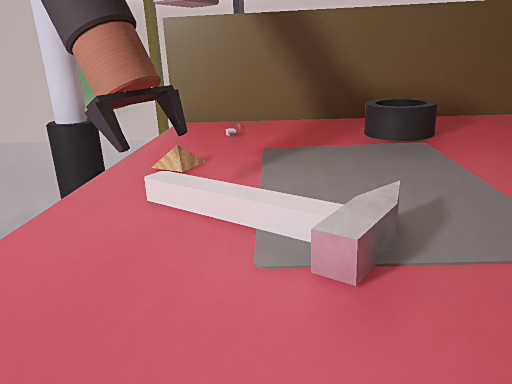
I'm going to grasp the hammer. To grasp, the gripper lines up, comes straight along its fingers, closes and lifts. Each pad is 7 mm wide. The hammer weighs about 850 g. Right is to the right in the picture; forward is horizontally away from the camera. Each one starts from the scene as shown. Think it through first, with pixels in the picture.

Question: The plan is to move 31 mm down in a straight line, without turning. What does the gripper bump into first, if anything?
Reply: Path of the gripper's tip: (156, 142) to (160, 173)
Height above the table: 59 mm to 27 mm
Nothing is in the way.
Answer: Nothing

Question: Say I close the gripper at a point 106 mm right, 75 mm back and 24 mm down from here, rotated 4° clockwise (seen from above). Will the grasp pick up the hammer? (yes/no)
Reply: Open fingertips: (241, 198) and (291, 175)
Their height above the table: 35 mm
Way in: clear.
Between the pads: nothing. They close 10 mm short of it.
Answer: no
